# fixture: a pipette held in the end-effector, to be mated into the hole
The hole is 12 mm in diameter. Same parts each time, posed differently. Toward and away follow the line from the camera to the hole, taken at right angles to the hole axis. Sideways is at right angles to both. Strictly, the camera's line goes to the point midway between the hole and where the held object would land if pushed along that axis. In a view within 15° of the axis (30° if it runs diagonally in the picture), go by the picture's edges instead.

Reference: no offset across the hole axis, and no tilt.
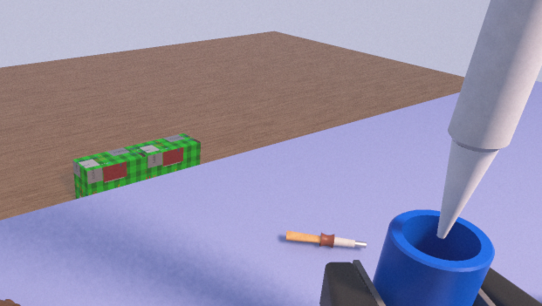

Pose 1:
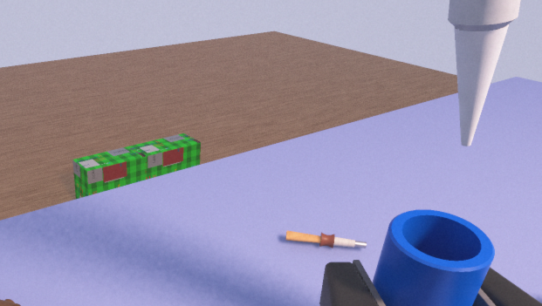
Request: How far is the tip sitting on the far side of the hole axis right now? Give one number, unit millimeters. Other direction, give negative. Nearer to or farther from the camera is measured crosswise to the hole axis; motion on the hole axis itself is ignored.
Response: +2

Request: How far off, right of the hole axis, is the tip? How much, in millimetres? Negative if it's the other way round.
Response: -1

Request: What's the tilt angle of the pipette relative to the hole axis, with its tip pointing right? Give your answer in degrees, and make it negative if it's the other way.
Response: +10
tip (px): (466, 144)
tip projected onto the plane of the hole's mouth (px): (435, 228)
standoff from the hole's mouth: 16 mm

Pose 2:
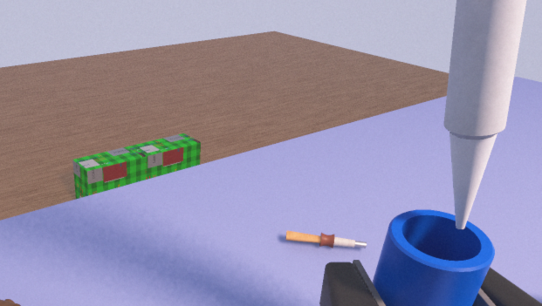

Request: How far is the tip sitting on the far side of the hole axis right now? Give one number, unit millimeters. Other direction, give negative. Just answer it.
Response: +4

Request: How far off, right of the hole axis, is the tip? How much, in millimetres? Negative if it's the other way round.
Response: +2

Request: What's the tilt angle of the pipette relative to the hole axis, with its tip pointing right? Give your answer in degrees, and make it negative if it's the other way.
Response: +10
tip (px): (460, 227)
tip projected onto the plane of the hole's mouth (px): (459, 228)
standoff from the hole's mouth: 0 mm

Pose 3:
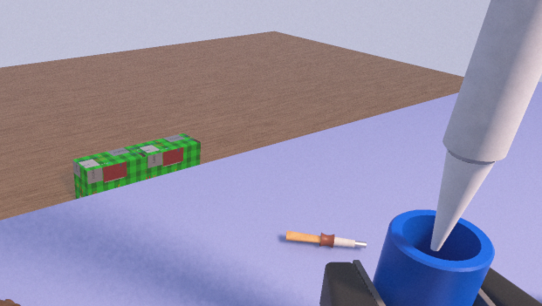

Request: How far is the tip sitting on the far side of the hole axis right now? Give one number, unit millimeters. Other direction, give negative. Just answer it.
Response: -4

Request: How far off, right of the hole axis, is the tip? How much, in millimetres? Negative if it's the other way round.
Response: 0

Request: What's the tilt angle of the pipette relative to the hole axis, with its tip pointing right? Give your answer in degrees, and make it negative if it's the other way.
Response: -1
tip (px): (434, 248)
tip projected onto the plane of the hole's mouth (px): (434, 249)
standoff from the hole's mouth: 0 mm
